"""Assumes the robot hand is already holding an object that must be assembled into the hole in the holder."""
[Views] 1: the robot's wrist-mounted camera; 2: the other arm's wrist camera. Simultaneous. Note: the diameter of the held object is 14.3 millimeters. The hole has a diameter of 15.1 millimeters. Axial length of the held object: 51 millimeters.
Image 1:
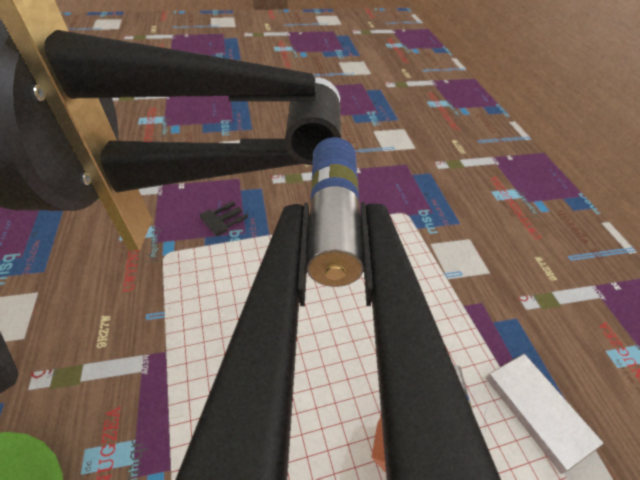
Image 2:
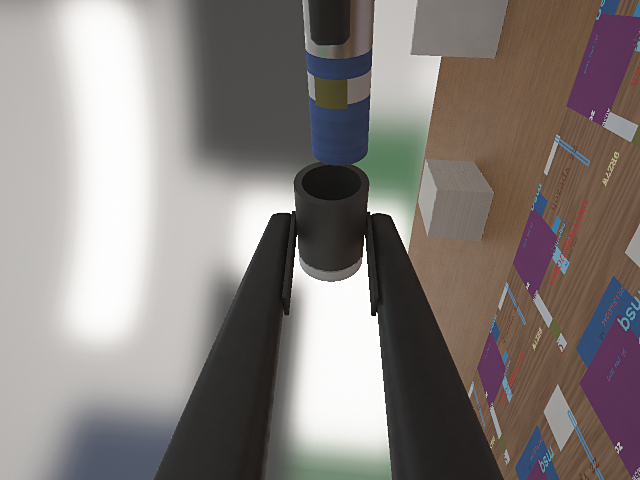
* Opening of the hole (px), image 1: (313, 142)
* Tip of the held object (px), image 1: (334, 155)
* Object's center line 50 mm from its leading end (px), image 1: (335, 270)
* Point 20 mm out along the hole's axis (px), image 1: (311, 180)
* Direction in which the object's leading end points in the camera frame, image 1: [0.02, -0.71, 0.70]
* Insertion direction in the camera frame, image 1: [0.02, -0.73, 0.68]
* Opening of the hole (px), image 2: (331, 181)
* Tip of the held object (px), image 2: (340, 151)
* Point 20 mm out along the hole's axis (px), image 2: (332, 106)
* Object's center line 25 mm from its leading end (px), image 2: (339, 49)
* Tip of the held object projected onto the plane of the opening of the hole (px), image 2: (339, 165)
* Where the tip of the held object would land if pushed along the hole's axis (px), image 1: (334, 148)

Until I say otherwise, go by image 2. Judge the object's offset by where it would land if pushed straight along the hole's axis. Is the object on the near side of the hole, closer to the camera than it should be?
No

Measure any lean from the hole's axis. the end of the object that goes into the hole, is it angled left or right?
right

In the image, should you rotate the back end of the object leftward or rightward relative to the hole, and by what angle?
Rightward, 2°
